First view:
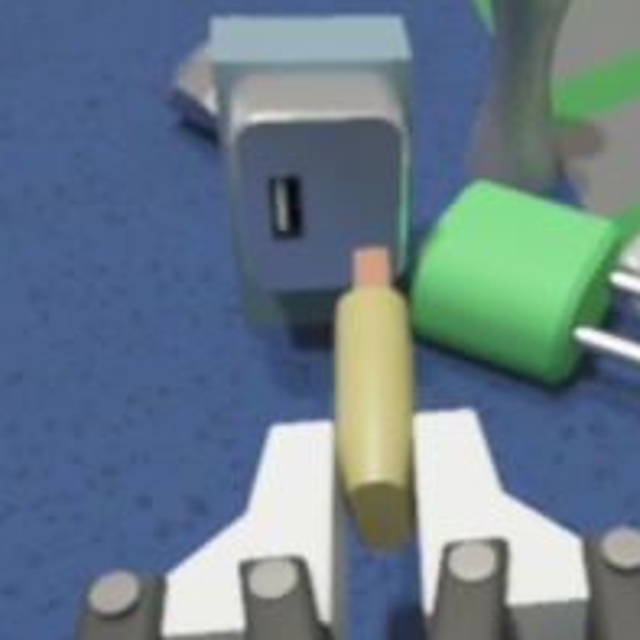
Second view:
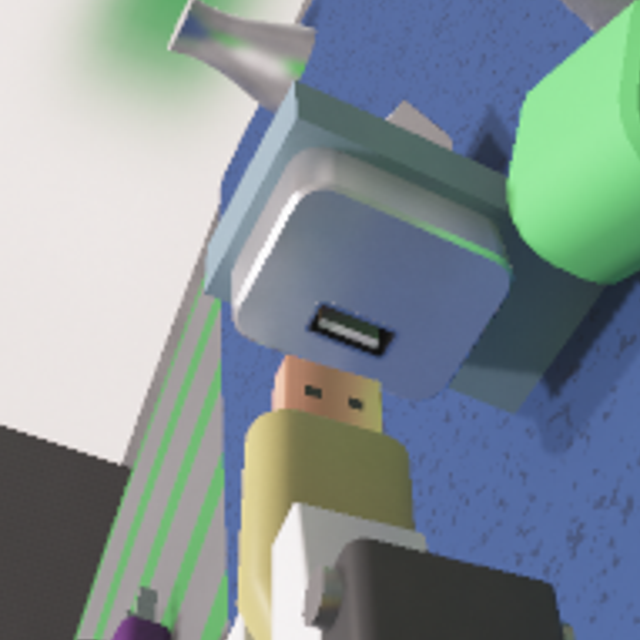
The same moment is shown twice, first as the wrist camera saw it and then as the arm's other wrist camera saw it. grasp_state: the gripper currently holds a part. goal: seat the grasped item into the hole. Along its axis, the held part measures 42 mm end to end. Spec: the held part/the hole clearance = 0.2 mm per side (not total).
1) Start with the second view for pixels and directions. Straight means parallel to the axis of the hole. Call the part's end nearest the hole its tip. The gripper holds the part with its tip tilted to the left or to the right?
The tip is tilted to the right.
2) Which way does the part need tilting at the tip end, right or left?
Left
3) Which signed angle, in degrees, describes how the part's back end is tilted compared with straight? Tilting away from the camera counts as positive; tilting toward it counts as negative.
+4.3°
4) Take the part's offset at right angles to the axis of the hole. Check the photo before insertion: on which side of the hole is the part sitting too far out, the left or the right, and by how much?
The left, 4 mm
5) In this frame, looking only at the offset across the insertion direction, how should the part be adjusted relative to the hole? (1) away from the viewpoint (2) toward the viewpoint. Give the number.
1
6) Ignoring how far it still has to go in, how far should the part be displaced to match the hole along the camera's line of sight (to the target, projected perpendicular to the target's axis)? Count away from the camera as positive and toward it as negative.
+16 mm
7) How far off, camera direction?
16 mm too close to the camera.
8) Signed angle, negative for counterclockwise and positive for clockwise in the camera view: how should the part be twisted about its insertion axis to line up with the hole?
5.6°
